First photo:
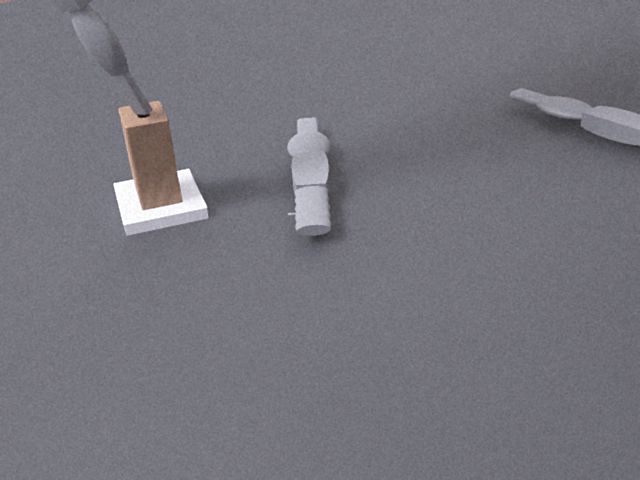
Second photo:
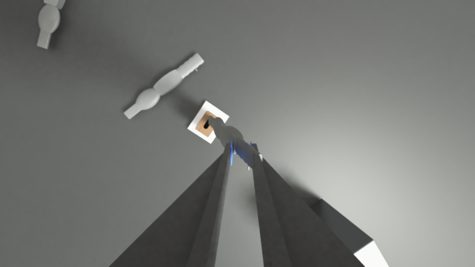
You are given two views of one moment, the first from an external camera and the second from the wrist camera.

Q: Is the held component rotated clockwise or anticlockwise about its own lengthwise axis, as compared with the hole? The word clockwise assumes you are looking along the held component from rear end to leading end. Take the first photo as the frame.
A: anticlockwise
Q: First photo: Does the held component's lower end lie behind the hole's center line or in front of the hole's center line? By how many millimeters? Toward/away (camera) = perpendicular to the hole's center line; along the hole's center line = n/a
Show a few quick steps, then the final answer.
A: Leading end at (143, 111), hole at (142, 113)
Gap along the axis ≈ 2.0 mm
Pushed straight in, it lands at (144, 117)
Its miss has a component of 4.3 px toward the viewer
Scale that way ≈ 0.98 px/mm
Offset = 4.3 / 0.98 = 4.4 mm
Answer: in front, 4.4 mm
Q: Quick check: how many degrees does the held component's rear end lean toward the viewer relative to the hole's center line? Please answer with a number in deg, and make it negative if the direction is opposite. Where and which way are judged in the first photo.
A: 0
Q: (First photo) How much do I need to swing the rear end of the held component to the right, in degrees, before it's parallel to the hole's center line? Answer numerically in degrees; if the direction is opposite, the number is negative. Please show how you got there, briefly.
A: Leading end at (143, 111)
30 mm back along its center line: (96, 34)
If it were straight, that would be at (127, 25)
The difference has a component of 32.3 px to the left
At about 3.14 px/mm, that's 32.3 / 3.14 = 10.3 mm
Its rear end leans asin(10.3 / 30) = 20° that way, so its leading end points to the right
Answer: 20
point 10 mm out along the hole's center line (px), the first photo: (137, 85)
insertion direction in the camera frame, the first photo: [0.06, 0.86, 0.51]
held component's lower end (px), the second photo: (210, 120)
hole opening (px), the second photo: (207, 124)
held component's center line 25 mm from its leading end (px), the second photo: (218, 127)
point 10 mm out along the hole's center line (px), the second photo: (207, 124)
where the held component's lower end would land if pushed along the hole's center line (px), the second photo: (210, 120)
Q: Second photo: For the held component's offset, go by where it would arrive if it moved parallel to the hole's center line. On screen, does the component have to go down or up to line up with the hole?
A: Down
